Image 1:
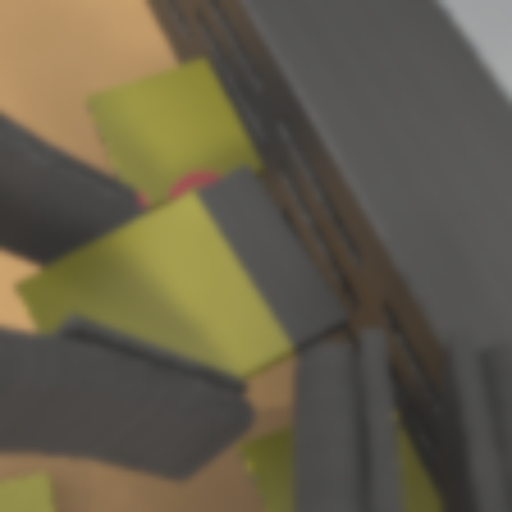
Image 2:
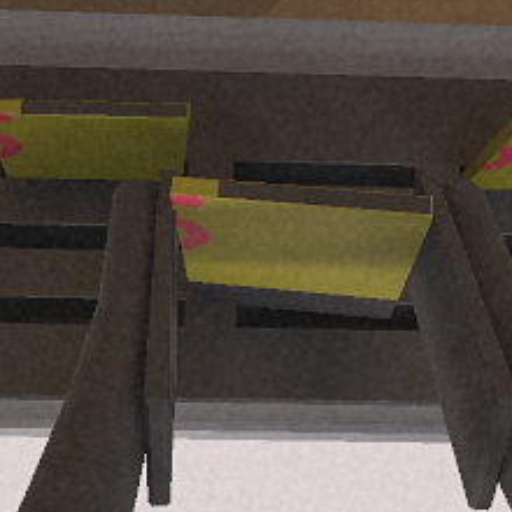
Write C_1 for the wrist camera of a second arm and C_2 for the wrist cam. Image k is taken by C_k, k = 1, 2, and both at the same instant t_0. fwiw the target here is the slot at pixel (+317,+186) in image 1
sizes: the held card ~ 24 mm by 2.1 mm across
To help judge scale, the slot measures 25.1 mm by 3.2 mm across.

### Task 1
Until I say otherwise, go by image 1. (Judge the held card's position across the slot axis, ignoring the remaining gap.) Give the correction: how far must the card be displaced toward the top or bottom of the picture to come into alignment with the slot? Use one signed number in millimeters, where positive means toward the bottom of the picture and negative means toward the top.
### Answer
-5.4 mm
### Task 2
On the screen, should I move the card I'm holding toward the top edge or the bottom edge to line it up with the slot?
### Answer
top
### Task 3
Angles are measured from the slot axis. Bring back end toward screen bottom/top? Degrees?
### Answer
Toward screen top, 8°
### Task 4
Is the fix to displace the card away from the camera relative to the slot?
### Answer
Yes
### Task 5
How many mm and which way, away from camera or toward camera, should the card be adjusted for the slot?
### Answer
3.3 mm away from the camera.
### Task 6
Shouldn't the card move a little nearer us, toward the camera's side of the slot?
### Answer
No
